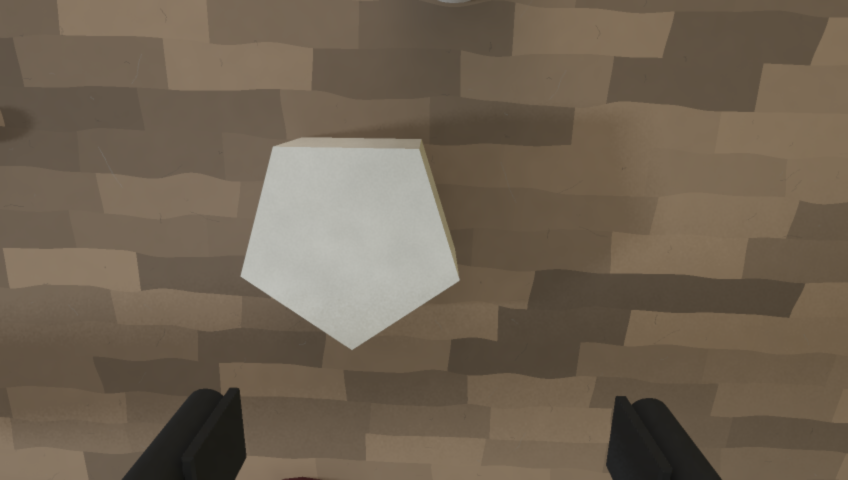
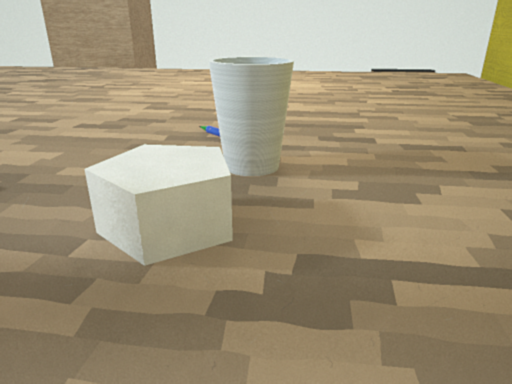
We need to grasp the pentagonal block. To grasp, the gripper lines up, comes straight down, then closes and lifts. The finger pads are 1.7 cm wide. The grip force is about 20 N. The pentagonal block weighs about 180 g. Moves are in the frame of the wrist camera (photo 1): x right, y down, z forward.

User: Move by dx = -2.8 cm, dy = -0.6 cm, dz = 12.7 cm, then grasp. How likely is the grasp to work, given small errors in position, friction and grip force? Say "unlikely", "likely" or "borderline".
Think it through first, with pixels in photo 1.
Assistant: Open fingertips: (281, 310) and (446, 313)
Their height above the table: 1.1 cm
Way in: clear.
The fingers overlap it by 3.1 cm from their tips.
They meet a corner or a slope.
That's too steep for friction to hold.
Answer: unlikely

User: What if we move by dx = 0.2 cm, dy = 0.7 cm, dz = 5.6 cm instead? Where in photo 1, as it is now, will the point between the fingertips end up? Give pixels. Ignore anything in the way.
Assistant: (431, 383)

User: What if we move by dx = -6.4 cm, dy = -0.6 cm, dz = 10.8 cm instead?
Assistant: (275, 318)
